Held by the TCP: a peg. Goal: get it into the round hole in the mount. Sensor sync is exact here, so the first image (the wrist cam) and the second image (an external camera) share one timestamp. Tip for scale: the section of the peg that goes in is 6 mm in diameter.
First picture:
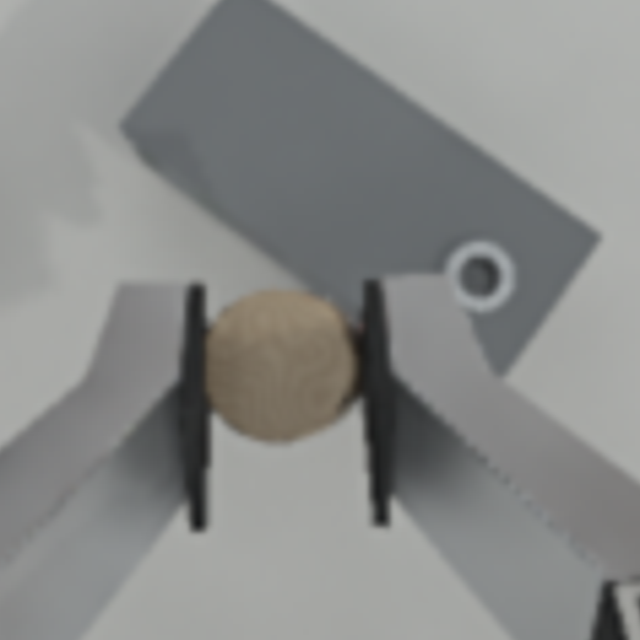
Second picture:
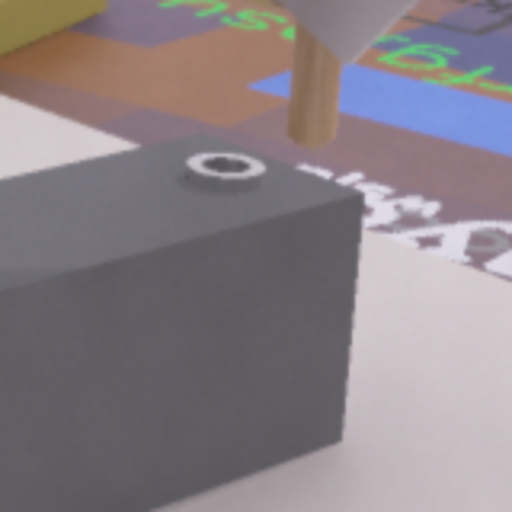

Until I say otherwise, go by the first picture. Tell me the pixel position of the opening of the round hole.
(479, 276)

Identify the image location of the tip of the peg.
(321, 363)

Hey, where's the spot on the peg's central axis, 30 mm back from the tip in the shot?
(280, 366)

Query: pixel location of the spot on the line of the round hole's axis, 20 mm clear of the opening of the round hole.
(501, 266)

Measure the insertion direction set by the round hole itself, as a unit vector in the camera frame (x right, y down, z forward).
[0.02, 0.28, 0.96]

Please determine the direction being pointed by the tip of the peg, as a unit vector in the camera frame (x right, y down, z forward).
[0.20, 0.26, 0.94]

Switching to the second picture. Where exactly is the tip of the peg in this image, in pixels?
(310, 140)

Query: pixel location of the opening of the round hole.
(226, 165)

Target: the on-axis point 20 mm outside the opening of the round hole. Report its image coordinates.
(237, 18)

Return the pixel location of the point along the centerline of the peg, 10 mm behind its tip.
(316, 65)

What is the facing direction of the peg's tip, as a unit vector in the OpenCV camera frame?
[-0.05, 0.89, 0.44]

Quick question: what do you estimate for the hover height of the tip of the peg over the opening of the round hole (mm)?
12 mm

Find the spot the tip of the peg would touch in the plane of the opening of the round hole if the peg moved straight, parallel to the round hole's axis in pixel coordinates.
(302, 234)

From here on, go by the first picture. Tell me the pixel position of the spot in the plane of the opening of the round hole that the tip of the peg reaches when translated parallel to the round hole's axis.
(318, 363)

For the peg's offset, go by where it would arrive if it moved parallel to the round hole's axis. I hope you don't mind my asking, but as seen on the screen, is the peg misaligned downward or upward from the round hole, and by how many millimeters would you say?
Downward, 12 mm

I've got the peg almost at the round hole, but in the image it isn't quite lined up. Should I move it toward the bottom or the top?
top

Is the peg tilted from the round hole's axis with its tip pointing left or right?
right

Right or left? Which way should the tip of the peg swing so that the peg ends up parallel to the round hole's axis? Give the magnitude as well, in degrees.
left, 10 deg

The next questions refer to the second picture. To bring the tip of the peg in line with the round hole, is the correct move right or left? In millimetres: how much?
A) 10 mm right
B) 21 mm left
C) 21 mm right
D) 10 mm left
D

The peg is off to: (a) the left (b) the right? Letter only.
b

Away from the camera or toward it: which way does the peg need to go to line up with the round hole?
away

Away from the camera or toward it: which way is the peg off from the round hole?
toward
